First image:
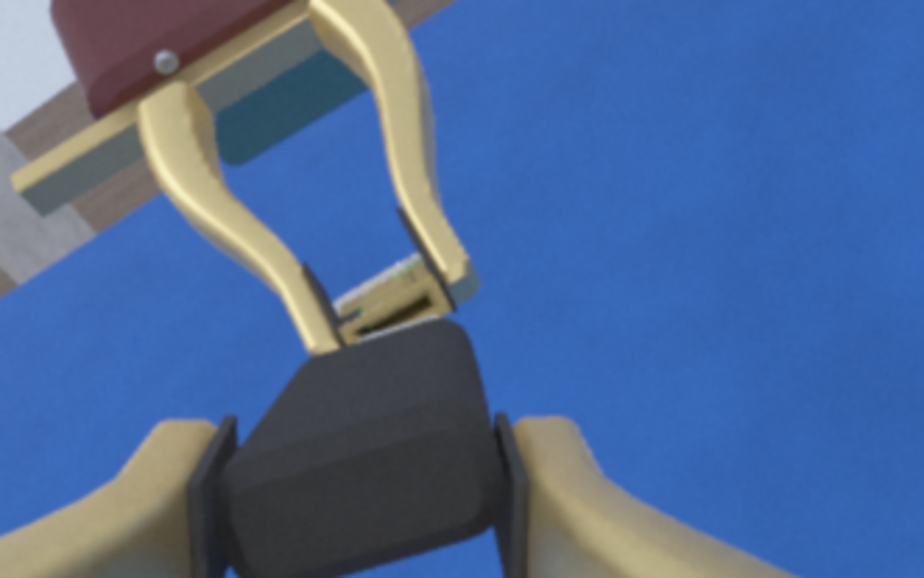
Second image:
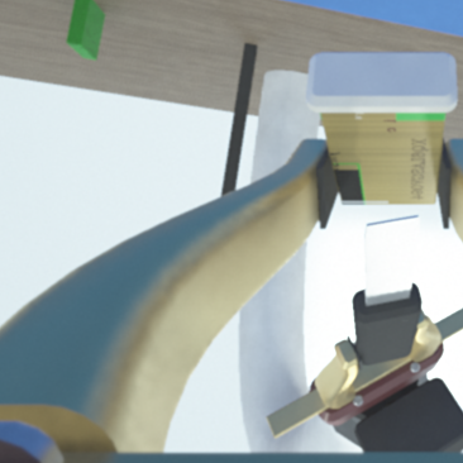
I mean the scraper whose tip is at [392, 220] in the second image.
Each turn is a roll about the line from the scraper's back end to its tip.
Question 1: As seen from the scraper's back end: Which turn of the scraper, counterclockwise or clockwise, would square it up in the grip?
clockwise

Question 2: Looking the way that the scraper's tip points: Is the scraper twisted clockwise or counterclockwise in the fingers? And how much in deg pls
counterclockwise, 17°
